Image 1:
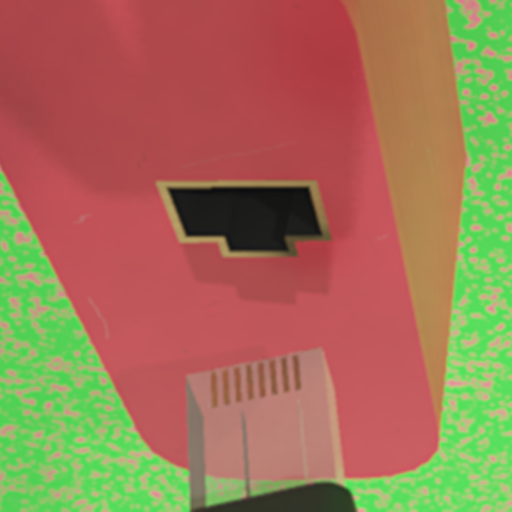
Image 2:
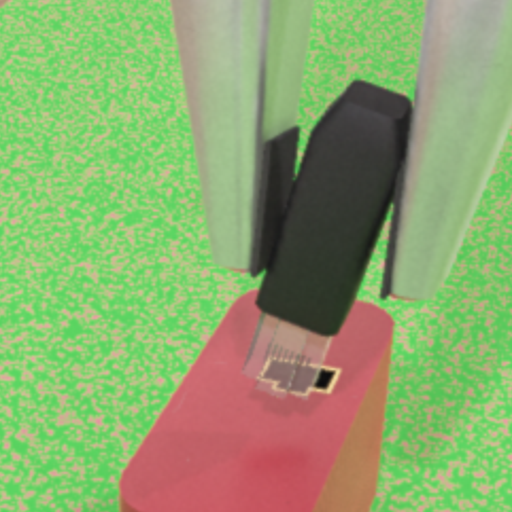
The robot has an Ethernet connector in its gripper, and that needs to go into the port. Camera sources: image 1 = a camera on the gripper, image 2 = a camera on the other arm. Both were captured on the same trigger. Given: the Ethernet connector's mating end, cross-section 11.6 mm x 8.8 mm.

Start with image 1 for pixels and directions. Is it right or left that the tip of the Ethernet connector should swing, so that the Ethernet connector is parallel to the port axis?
Right
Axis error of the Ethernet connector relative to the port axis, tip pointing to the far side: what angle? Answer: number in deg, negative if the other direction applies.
+5
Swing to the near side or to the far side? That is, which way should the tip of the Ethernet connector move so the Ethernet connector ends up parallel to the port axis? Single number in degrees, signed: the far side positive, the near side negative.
-5
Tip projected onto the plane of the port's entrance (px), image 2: (276, 416)
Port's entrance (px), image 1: (246, 211)
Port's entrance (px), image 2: (299, 374)
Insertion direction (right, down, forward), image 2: [0.01, 0.82, 0.58]
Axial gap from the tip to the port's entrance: 8 mm
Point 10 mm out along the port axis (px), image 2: (302, 326)
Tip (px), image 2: (278, 378)
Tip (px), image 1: (261, 380)
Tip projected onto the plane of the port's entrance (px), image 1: (276, 307)
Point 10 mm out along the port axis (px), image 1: (223, 310)
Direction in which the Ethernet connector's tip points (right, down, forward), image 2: [-0.22, 0.76, 0.62]
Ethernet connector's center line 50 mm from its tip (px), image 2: (373, 108)
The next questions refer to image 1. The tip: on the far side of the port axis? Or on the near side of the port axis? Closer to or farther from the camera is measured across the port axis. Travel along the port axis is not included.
Far side
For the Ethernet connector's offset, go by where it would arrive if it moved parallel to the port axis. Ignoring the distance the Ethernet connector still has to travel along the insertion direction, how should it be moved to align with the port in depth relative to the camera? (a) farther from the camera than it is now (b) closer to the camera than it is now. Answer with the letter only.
b
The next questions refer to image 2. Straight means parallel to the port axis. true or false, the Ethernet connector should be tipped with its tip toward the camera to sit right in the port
true
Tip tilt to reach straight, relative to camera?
2° toward the camera.
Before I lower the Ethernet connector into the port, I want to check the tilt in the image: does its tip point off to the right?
No
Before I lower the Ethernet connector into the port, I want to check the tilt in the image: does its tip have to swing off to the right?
Yes
